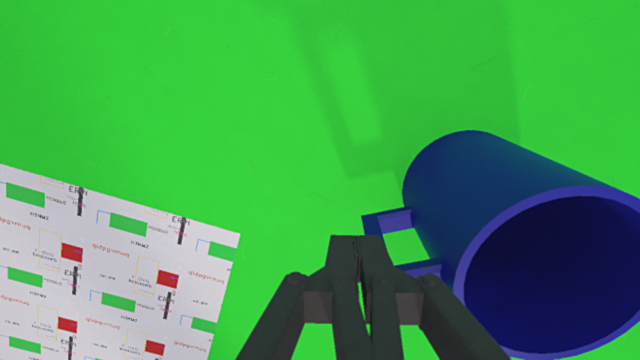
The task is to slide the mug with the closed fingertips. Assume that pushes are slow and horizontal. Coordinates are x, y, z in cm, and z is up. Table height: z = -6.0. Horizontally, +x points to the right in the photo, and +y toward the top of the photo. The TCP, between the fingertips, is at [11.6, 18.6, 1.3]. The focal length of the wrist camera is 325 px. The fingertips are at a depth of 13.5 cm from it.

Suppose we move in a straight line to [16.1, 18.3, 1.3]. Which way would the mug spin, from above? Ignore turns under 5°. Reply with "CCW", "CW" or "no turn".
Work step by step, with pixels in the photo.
The push goes from [354, 248] to [463, 255].
In the photo, it goes mostly right.
The center of mass is at [479, 220]. Projected to the push's height, it's at [514, 257].
The push's line passes through the center of mass.
Pushing right, through the center of mass, slides it with almost no turn.
Answer: no turn
